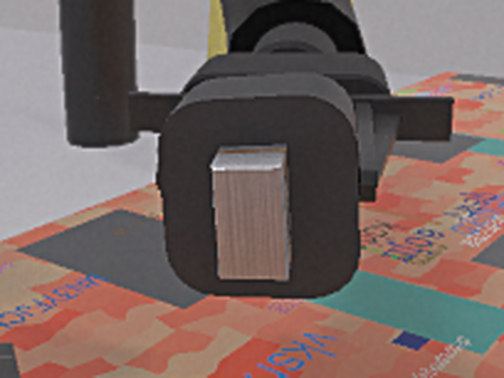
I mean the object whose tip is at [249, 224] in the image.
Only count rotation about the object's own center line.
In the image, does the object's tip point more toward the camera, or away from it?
Toward
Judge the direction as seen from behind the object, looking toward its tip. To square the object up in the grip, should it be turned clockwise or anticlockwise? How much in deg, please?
5° anticlockwise
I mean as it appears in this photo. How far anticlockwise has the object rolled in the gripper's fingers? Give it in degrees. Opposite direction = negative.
5
